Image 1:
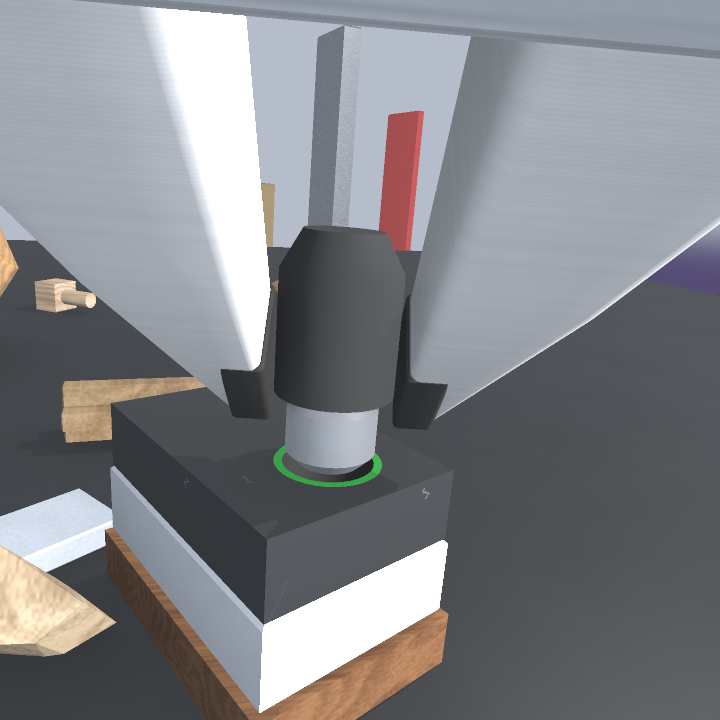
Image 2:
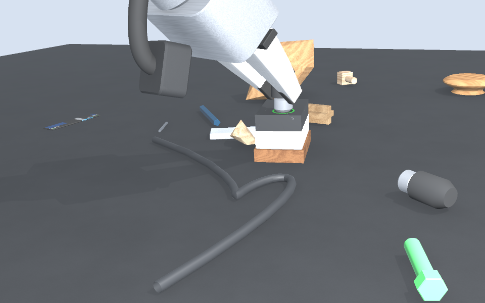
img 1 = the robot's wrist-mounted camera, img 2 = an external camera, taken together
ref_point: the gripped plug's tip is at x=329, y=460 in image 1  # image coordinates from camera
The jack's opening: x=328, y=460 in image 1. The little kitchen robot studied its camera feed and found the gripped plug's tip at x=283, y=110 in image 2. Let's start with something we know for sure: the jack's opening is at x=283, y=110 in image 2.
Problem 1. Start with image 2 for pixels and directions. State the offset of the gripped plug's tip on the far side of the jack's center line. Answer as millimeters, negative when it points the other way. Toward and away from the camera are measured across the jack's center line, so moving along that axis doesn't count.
-0.2
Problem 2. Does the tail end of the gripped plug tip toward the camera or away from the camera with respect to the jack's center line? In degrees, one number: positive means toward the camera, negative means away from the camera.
0
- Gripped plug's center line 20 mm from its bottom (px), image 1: x=336, y=359
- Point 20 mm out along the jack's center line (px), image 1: x=334, y=360
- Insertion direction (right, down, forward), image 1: [-0.08, 0.96, 0.28]
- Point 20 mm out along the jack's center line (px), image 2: x=282, y=89
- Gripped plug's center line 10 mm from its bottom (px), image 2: x=283, y=100
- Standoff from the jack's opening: 0.2 mm
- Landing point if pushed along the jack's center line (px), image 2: x=283, y=110
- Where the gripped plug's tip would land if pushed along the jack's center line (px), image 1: x=329, y=460
